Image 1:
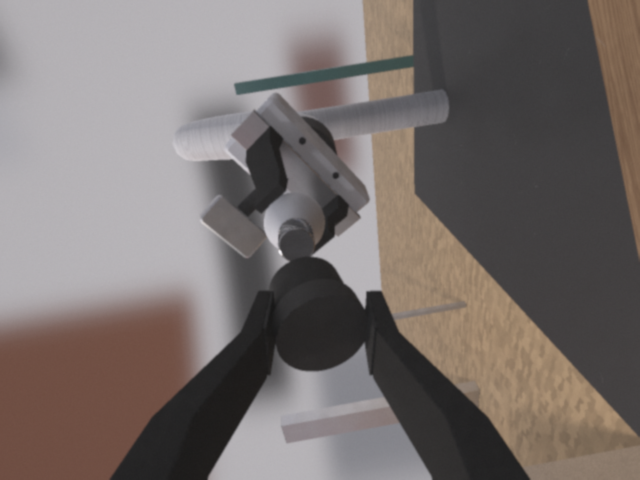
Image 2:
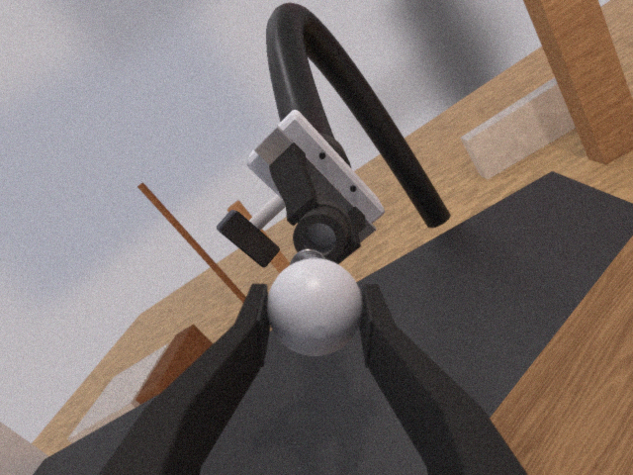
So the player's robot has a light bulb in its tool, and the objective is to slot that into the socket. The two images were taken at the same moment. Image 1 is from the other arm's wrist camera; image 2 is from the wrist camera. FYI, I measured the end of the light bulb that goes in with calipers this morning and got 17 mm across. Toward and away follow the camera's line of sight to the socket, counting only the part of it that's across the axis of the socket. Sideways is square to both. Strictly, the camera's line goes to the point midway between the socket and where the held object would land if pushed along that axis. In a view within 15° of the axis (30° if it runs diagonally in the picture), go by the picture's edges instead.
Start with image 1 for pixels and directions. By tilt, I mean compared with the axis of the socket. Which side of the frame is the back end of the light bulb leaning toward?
Right

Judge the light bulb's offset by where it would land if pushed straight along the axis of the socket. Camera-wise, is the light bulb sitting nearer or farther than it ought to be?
nearer

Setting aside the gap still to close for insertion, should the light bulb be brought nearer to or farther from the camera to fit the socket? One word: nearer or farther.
farther

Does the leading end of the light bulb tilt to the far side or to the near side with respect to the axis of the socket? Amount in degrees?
Near side, 11 degrees
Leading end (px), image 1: (296, 245)
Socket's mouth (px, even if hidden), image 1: (304, 287)
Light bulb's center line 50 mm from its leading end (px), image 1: (294, 216)
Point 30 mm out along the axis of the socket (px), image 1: (290, 251)
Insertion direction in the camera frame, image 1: [0.26, 0.44, -0.86]
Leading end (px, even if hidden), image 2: (308, 266)
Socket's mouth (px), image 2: (319, 239)
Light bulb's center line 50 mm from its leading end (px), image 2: (318, 326)
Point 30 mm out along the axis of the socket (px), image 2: (310, 258)
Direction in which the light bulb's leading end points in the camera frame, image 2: [-0.08, -0.30, 0.95]
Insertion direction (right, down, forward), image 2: [0.14, -0.27, 0.95]
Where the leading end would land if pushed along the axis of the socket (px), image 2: (316, 248)
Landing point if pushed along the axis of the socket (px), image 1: (311, 277)

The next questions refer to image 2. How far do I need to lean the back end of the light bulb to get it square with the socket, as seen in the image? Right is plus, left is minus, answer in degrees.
-12°
